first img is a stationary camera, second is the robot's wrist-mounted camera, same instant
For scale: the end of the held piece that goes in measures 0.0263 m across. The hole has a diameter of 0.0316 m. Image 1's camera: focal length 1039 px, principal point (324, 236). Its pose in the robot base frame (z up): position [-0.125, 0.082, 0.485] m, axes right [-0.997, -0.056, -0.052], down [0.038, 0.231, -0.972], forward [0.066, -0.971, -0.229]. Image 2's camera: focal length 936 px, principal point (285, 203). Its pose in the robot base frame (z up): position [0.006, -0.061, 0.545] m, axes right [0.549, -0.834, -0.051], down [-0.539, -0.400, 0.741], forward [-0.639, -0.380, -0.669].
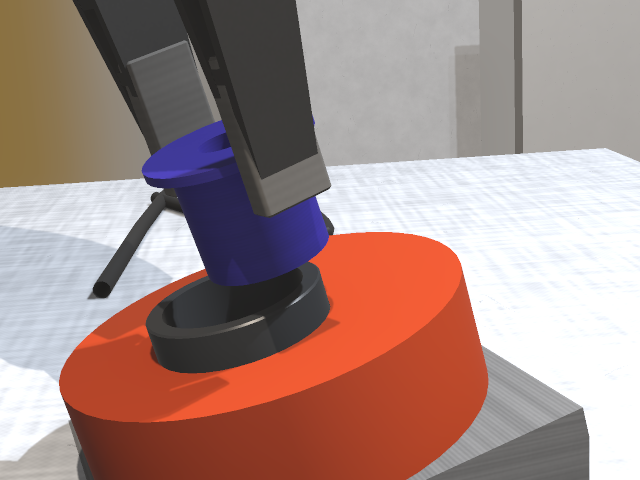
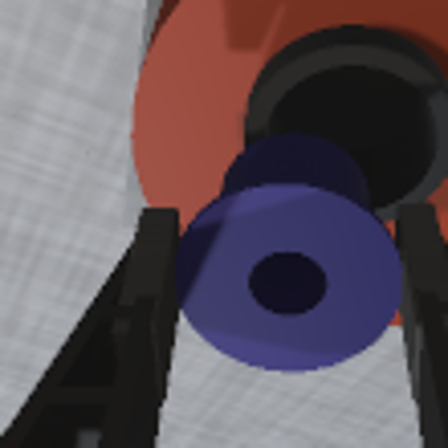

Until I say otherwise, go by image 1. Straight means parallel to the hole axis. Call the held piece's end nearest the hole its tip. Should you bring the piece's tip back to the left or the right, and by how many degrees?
The left, 3°

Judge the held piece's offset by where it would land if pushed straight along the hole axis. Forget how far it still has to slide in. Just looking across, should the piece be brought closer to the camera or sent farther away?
farther away

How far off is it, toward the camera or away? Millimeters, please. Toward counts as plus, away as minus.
+7.1 mm

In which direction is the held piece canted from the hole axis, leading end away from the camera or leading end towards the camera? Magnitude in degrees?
4 deg away

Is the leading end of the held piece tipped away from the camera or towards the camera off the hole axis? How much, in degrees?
4 deg away
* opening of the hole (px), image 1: (232, 294)
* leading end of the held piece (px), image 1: (268, 254)
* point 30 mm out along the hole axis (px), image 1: (190, 163)
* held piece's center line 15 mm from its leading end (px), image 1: (244, 189)
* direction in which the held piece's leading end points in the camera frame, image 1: [0.30, 0.88, 0.36]
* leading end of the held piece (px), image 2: (294, 199)
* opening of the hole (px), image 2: (351, 143)
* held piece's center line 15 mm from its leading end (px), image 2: (290, 245)
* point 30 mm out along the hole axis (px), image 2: (360, 244)
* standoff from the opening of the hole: 8.5 mm
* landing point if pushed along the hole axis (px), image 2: (294, 173)
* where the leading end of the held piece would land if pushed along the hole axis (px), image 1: (279, 291)

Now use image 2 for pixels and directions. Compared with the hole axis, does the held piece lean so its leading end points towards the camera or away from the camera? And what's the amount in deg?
4 deg away
